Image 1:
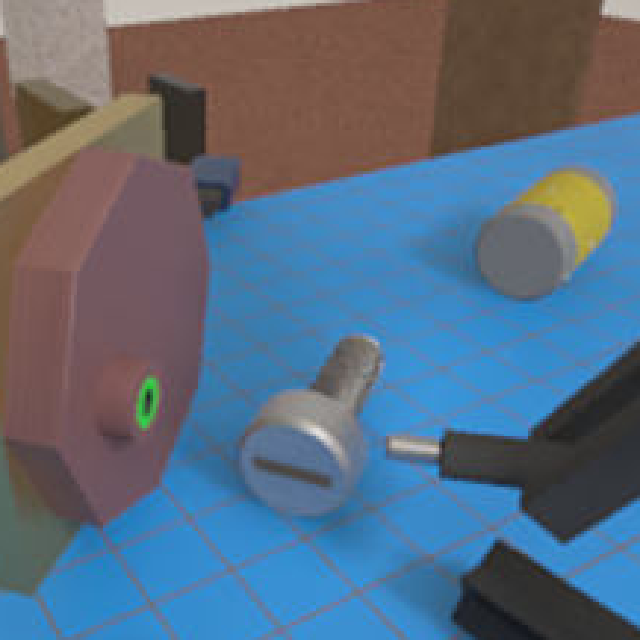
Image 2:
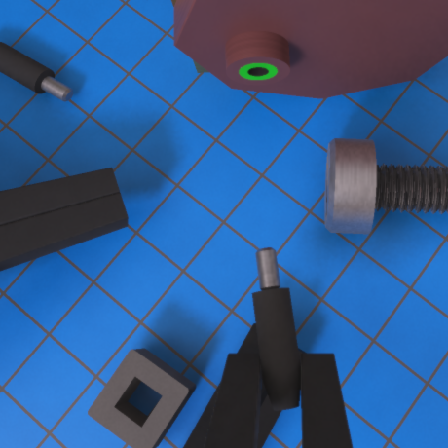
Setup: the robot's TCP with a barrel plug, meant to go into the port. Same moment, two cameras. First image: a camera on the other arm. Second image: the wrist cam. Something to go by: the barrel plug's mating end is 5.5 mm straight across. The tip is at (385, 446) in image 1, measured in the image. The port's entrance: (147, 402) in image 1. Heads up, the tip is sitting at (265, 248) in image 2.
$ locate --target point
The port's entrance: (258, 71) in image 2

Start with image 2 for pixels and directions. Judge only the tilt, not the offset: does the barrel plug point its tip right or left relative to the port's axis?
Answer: left
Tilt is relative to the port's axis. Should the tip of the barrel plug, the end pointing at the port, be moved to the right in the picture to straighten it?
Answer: Yes
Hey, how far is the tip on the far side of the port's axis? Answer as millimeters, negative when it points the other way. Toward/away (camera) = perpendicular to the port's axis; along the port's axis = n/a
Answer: -0.1
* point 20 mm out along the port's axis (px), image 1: (235, 418)
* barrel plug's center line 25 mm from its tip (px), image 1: (516, 462)
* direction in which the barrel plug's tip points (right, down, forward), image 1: [-0.97, -0.12, 0.19]
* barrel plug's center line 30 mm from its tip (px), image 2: (280, 366)
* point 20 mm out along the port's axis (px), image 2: (260, 136)
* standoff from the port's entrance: 51.6 mm
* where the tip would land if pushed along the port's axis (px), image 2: (258, 71)
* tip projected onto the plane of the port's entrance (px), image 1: (147, 402)
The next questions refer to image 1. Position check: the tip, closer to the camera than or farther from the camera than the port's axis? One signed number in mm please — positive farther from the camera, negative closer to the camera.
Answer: 0.0
